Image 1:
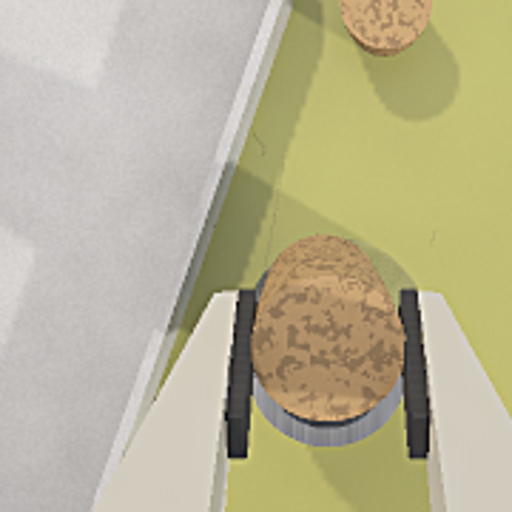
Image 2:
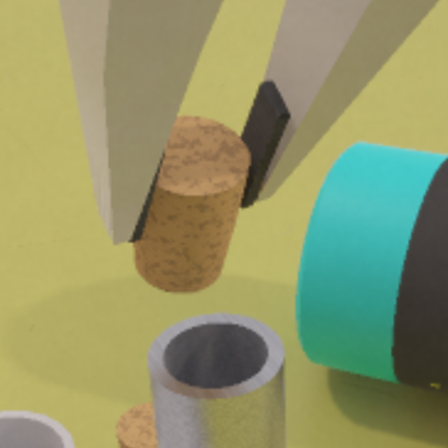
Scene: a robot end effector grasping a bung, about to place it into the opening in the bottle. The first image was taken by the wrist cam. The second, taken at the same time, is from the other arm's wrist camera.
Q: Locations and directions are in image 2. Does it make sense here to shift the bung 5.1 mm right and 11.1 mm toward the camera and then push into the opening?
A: Not yet. Tilt the bung's rear end 9° left and 13° away from the camera, pivoting on its leading end. Then make that move, and slide it straight in.
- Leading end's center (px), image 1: (322, 289)
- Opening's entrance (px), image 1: (327, 366)
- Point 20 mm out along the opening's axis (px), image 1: (323, 382)
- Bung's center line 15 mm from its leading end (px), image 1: (326, 324)
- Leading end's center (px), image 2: (178, 260)
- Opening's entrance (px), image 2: (215, 354)
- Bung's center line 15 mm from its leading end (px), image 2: (186, 196)
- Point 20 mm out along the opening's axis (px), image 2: (208, 258)
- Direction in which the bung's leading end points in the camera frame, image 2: [-0.07, 0.58, 0.81]
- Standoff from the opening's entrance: 12.9 mm
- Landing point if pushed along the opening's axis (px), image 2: (184, 319)
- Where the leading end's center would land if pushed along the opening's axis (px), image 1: (325, 285)
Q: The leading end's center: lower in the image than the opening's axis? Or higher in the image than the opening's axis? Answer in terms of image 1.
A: Higher
